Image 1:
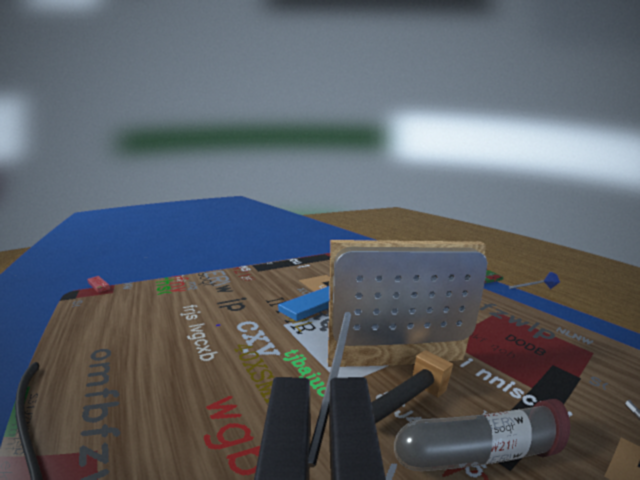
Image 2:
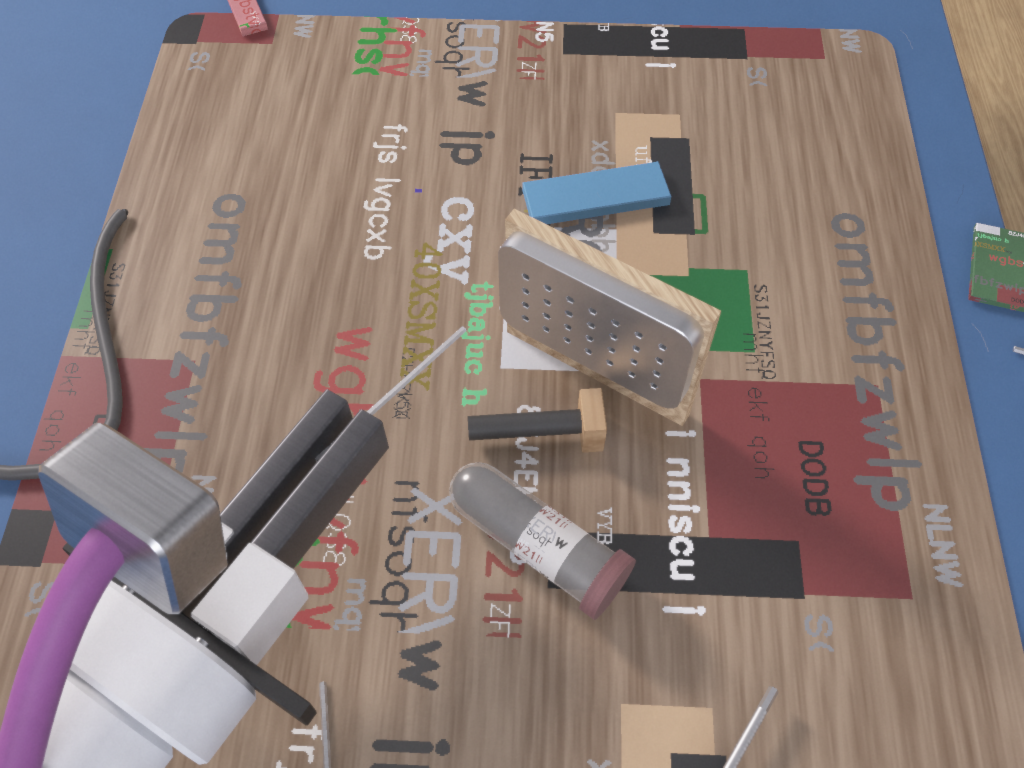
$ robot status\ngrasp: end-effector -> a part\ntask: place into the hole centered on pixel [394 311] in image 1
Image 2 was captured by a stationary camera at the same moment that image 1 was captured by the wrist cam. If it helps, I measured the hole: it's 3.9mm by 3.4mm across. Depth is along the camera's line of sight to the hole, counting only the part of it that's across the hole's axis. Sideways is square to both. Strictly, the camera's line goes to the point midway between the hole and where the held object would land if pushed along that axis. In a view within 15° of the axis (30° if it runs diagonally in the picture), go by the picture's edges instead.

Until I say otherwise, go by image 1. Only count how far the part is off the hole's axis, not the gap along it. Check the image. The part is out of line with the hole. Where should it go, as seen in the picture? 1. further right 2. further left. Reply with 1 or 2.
1
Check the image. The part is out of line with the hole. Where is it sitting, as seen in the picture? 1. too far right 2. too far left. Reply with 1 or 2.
2
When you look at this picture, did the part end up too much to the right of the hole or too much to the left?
left
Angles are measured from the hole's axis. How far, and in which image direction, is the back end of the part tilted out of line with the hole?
11.1° to the left
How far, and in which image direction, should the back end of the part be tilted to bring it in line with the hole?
11.1° to the right
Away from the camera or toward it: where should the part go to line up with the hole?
Away from it
